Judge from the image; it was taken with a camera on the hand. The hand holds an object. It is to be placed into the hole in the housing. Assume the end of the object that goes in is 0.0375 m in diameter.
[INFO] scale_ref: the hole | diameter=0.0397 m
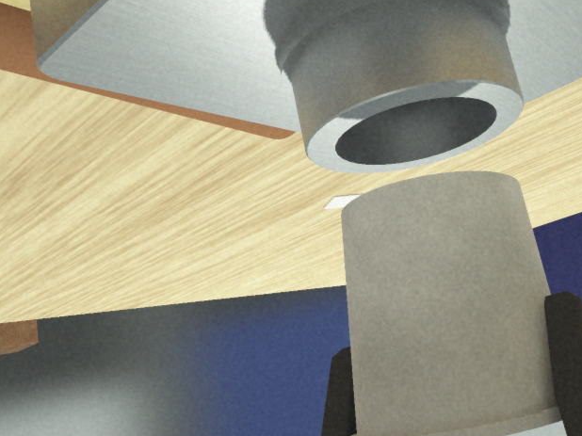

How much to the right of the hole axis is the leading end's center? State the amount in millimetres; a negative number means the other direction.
-0.6

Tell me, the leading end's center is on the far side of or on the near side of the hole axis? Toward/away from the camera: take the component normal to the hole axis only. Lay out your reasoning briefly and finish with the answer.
Leading end at (431, 203), hole at (417, 134)
Gap along the axis ≈ 20.6 mm
Pushed straight in, it lands at (409, 113)
Its miss has a component of 22.7 px to the near side
Scale that way ≈ 1.58 px/mm
Offset = 22.7 / 1.58 = 14.4 mm
Answer: near side

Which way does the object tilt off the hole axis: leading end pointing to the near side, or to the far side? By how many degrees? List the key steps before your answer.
If it were straight, the object would be seen about 77° from end-on
It's seen about 74° from end-on
Its tail end leans 77 - 74 = 3° to the near side, so its leading end points to the far side
Answer: far side, 3 degrees
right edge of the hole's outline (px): (496, 115)
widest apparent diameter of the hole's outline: 166 px
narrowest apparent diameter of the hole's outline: 57 px
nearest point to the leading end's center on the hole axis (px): (437, 216)
